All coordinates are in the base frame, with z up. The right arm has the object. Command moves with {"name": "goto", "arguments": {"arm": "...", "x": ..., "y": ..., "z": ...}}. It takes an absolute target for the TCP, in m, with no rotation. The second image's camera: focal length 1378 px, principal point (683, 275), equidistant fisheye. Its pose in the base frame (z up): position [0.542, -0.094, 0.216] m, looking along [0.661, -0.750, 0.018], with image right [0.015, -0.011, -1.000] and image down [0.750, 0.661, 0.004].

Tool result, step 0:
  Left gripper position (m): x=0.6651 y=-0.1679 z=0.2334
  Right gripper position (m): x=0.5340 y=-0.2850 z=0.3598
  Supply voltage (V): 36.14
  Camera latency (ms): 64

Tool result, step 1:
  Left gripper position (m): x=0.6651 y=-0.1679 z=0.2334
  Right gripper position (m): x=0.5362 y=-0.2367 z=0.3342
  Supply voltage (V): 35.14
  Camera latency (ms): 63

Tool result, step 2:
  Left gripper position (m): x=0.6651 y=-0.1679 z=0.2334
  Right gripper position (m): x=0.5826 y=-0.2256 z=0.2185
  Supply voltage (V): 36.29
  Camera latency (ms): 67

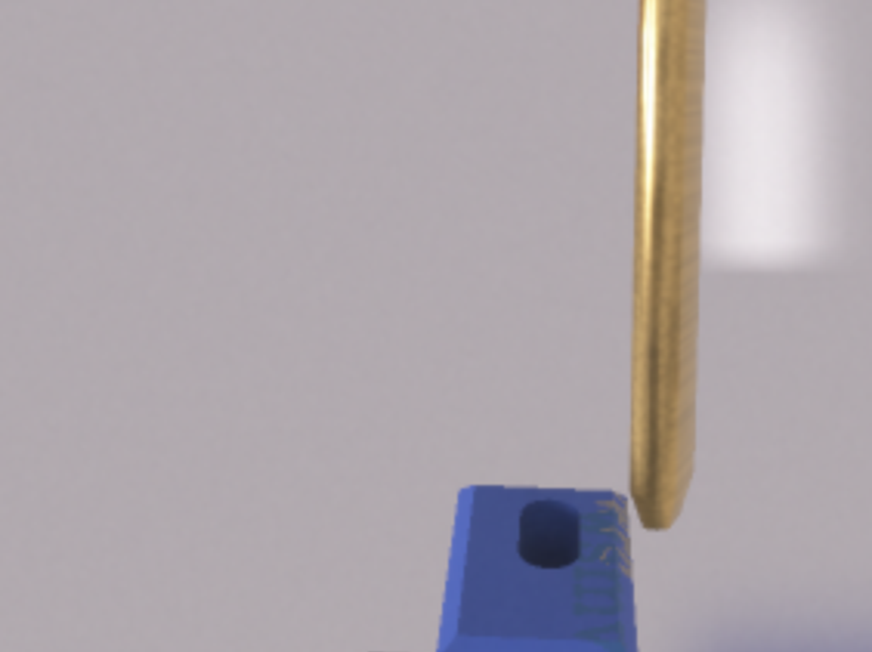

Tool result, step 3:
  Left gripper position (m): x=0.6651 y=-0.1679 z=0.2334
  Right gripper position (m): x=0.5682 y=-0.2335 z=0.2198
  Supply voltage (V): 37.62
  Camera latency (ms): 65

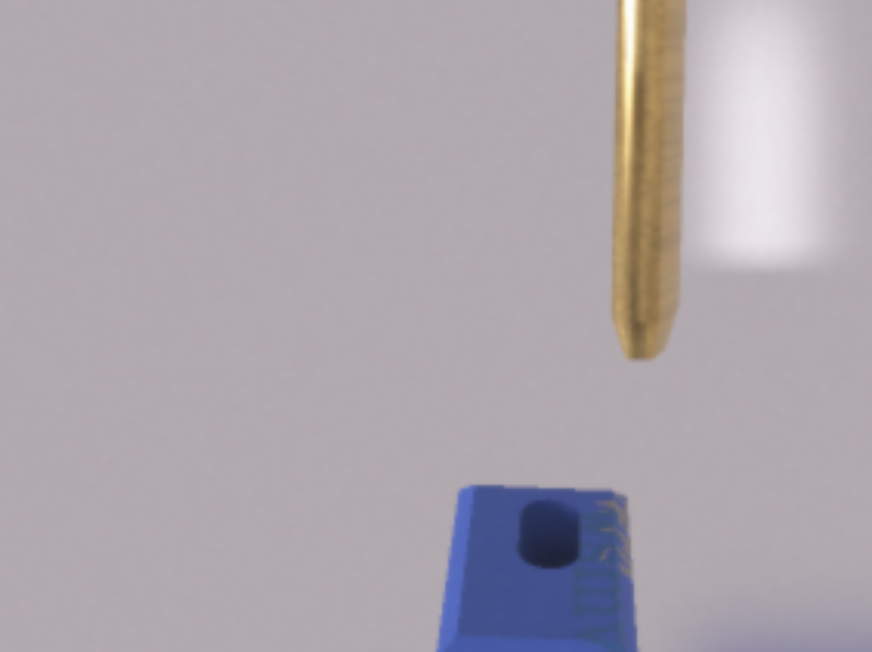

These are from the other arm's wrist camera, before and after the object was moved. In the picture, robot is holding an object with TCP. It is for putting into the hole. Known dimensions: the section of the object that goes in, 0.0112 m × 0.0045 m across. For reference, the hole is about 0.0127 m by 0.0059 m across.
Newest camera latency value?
65 ms

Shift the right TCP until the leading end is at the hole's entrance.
{"name": "goto", "arguments": {"arm": "right", "x": 0.5858, "y": -0.2263, "z": 0.2295}}
